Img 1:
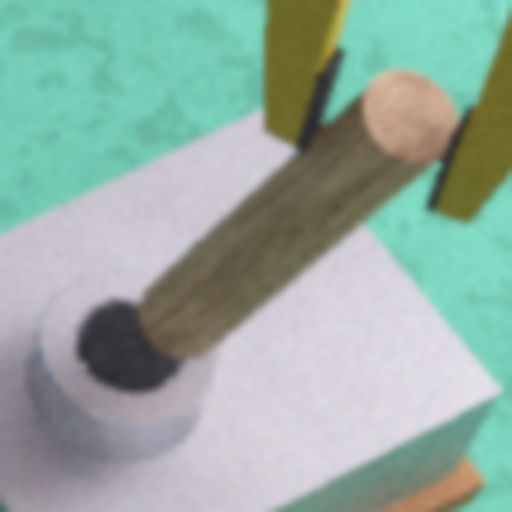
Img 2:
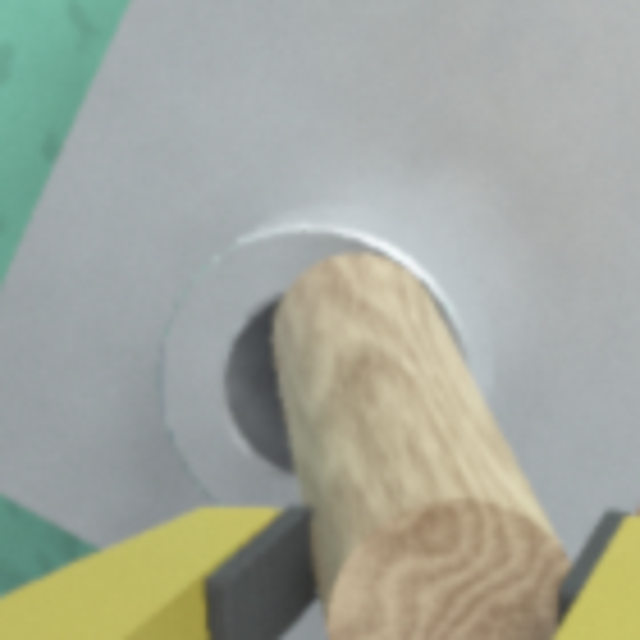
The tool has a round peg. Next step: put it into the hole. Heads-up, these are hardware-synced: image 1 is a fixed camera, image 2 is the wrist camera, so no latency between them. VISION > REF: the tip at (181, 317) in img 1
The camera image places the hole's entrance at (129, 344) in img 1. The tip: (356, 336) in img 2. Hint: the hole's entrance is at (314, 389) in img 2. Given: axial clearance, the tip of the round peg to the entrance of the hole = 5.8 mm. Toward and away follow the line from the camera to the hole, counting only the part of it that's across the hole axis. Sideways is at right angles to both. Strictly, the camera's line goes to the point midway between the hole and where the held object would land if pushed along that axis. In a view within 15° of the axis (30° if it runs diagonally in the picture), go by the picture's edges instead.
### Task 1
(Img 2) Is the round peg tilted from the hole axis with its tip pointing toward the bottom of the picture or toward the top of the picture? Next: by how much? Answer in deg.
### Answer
Up, 1°
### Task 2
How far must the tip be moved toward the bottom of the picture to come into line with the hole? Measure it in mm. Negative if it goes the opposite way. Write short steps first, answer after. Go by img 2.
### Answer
Tip at (356, 336), hole at (314, 389)
Gap along the axis ≈ 5.8 mm
Pushed straight in, it lands at (367, 324)
Its miss has a component of 64.4 px toward the top of the picture
Scale that way ≈ 9.86 px/mm
Offset = 64.4 / 9.86 = 6.5 mm
=> 6.5
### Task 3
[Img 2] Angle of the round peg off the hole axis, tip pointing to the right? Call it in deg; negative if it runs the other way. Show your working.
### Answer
Tip at (356, 336)
50 mm back along its center line: (403, 474)
If it were straight, that would be at (234, 473)
The difference has a component of 164.5 px to the right
At about 12.64 px/mm, that's 164.5 / 12.64 = 13.0 mm
Its tail end leans asin(13.0 / 50) = 15° that way, so its tip points to the left
=> -15
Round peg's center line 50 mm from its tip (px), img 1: (308, 205)
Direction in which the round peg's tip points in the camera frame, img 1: [-0.23, 0.39, 0.89]
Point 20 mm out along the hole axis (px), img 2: (270, 439)
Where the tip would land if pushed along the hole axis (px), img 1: (174, 333)
